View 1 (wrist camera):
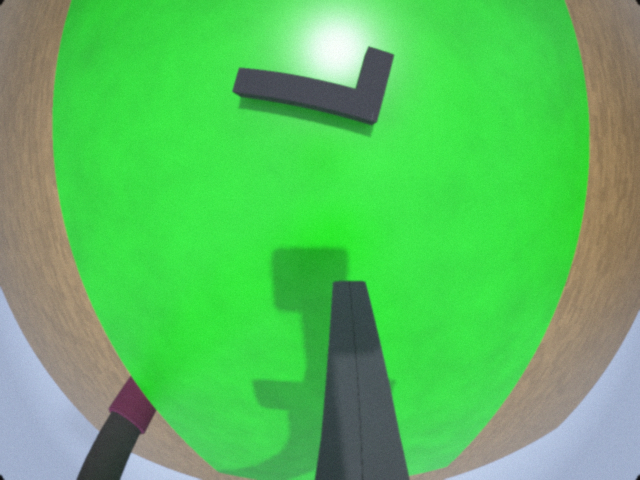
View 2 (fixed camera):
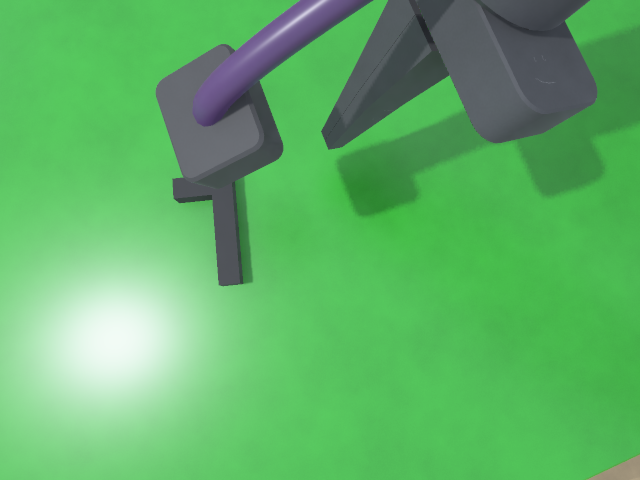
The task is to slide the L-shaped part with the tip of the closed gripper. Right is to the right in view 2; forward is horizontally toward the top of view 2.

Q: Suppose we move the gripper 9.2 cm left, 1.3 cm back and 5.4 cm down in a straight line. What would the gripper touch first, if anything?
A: The L-shaped part
